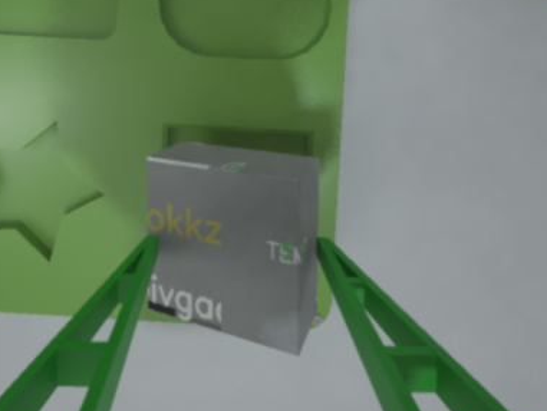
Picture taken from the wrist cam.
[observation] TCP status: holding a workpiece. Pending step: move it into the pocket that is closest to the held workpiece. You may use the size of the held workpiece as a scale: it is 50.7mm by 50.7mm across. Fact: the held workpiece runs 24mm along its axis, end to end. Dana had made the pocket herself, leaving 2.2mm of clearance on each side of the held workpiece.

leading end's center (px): [246, 220]
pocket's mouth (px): [234, 202]
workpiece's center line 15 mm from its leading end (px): [228, 238]
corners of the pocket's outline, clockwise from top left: [167, 128], [308, 135], [300, 276], [160, 268]
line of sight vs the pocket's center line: 19 deg
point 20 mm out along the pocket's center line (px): [235, 222]
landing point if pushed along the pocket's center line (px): [243, 202]
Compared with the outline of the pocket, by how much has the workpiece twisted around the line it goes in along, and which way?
Anticlockwise, 3°.
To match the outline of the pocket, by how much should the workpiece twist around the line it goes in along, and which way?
Clockwise, 3°.
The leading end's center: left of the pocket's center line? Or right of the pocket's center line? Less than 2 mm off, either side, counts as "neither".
right
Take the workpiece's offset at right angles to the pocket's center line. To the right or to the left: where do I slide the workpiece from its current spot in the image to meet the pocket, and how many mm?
To the left, 3.7 mm
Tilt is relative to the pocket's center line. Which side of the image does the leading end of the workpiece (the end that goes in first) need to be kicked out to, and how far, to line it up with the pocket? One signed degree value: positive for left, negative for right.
25°
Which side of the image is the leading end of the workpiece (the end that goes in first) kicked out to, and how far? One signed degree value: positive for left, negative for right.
-25°
